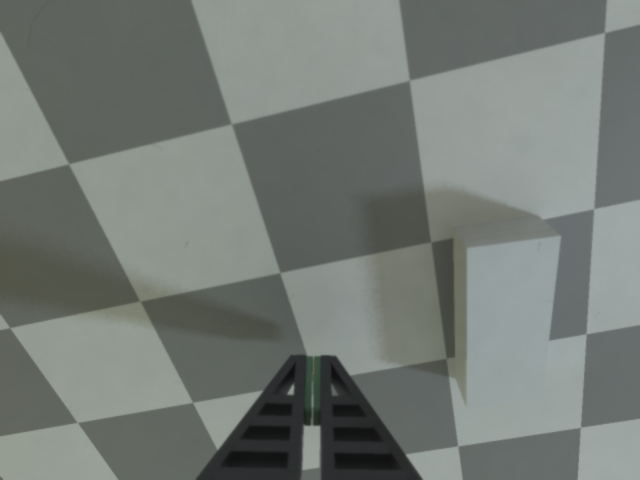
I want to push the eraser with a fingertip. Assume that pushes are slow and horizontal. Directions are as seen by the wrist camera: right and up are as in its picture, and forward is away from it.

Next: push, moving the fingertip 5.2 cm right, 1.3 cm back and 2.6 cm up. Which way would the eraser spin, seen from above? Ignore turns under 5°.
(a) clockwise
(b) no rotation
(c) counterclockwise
a

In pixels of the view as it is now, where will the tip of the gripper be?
(514, 277)

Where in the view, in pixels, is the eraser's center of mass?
(500, 318)

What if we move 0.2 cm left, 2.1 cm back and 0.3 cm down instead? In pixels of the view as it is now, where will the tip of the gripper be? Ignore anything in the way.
(304, 400)
